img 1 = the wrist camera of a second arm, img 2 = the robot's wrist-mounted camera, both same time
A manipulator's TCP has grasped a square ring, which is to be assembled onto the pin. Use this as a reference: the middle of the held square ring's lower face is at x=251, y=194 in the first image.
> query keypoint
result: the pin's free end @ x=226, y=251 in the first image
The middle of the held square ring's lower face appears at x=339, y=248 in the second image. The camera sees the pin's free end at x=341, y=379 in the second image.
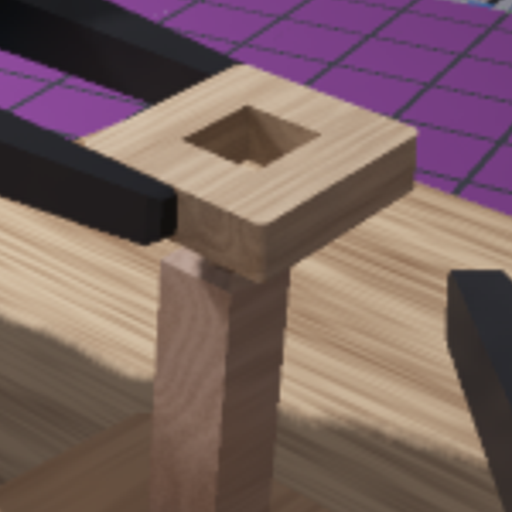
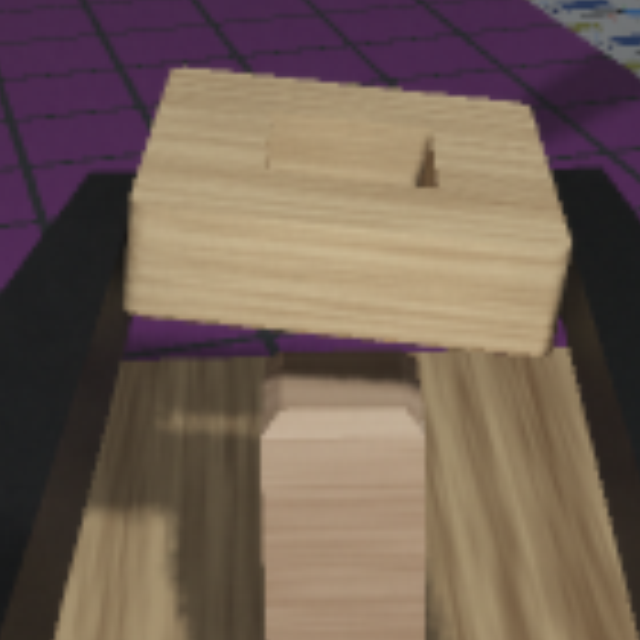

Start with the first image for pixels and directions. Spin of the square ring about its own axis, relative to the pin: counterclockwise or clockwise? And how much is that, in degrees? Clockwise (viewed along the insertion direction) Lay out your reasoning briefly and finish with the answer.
Across its bottom, its midline runs from x=166, y=156 to x=344, y=235
Matched to the pin, that would run from x=165, y=157 to x=345, y=234
So it's rolled about 1° clockwise
So: 1 degree clockwise

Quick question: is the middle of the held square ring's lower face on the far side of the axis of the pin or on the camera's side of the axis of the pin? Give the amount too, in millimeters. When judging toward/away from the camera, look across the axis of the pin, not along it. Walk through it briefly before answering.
The first image: bottom at x=251, y=194, pin at x=226, y=251
The second image: bottom at x=339, y=248, pin at x=341, y=379
Let g be the gap along the axis, d the offset away from the first image's camera, and s the offset to the right in the first image
s ≈ 3.6 mm
In the first image it looks 10.0 mm out along the axis: 0.89 g + 0.45 d = 10.0
In the second image it looks -0.1 mm across the axis (right is positive): -0.77 d - 0.63 s = -0.1
Solving: g = 12.7 mm, d = -2.8 mm
So: 2.8 mm to the camera's side

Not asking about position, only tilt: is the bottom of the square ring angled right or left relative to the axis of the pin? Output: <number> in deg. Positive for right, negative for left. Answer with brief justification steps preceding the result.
Bottom at x=251, y=194
10 mm back along its center line: x=251, y=142
If it were straight, that would be at x=255, y=140
The difference has a component of 4.4 px left
At about 6.0 px/mm, that's 4.4 / 6.0 = 0.7 mm
Its top leans asin(0.7 / 10) = 4° that way, so its bottom points right
So: 4

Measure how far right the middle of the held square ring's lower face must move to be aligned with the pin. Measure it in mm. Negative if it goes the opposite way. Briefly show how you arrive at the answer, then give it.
Bottom at x=251, y=194, pin at x=226, y=251
Gap along the axis ≈ 12.7 mm
Pushed straight on, it lands at x=246, y=260
Its miss has a component of 20.4 px right
Scale that way ≈ 5.75 px/mm
Offset = 20.4 / 5.75 = 3.5 mm
So: -3.5

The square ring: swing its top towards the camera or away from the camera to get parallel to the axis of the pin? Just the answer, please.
Away

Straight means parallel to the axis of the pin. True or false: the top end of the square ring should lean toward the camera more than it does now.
False
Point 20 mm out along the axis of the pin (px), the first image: x=234, y=146
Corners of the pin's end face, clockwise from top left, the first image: x=177, y=250, x=223, y=229, x=276, y=252, x=230, y=274
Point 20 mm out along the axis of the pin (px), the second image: x=339, y=199
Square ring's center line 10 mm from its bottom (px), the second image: x=350, y=158
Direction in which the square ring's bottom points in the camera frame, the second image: [-0.11, 0.94, 0.32]
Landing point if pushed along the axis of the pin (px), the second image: x=340, y=358
